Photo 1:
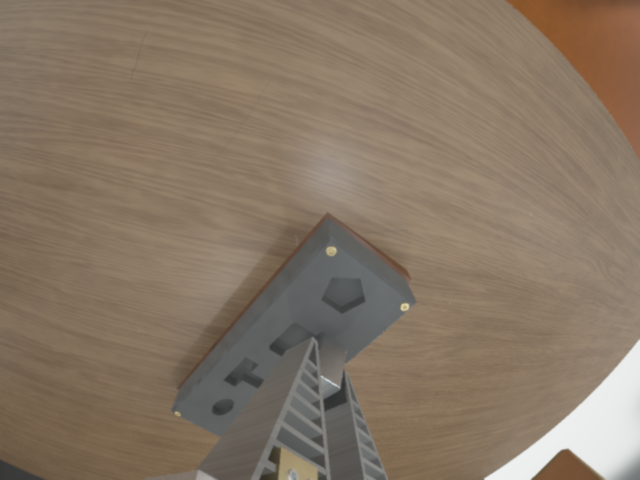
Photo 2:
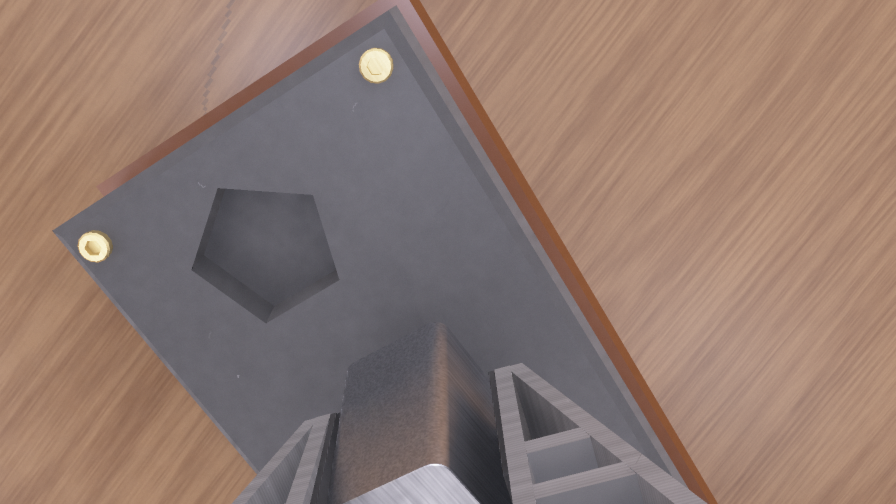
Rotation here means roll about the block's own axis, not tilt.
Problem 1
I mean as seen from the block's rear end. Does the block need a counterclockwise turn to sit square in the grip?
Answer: no
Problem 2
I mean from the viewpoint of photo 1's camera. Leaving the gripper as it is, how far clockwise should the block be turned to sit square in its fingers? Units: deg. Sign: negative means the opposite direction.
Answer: 16.5
